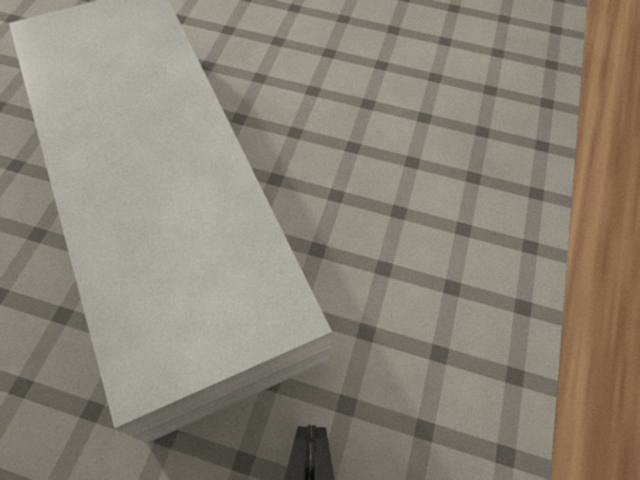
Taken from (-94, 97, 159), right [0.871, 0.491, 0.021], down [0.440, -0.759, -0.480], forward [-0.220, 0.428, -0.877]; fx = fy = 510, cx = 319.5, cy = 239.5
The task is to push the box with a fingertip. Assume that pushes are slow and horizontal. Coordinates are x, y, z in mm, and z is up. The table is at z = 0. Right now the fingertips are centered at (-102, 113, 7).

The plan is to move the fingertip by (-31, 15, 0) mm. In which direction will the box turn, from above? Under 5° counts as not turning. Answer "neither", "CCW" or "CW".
neither

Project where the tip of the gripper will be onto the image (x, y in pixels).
(247, 346)
